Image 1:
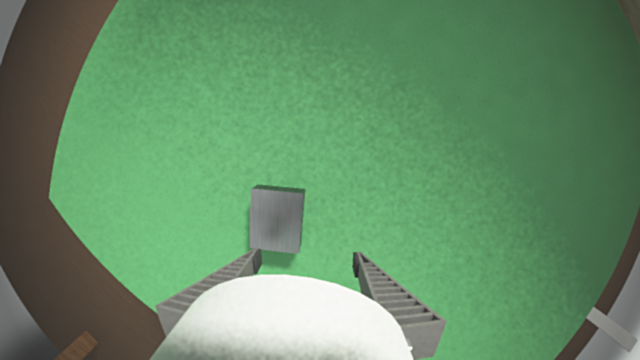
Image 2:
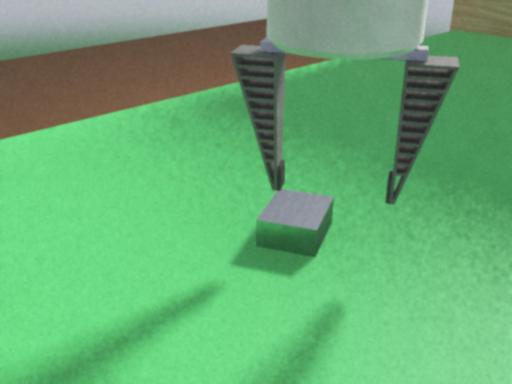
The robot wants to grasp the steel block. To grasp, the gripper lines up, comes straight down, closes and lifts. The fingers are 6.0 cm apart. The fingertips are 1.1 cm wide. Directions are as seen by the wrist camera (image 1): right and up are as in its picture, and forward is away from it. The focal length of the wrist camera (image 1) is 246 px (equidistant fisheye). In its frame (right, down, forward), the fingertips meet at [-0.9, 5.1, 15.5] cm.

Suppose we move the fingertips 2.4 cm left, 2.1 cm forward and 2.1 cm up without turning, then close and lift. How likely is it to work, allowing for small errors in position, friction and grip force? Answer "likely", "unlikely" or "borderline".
borderline

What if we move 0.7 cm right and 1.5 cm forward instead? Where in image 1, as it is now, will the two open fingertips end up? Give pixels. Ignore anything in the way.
[276, 250] and [359, 252]
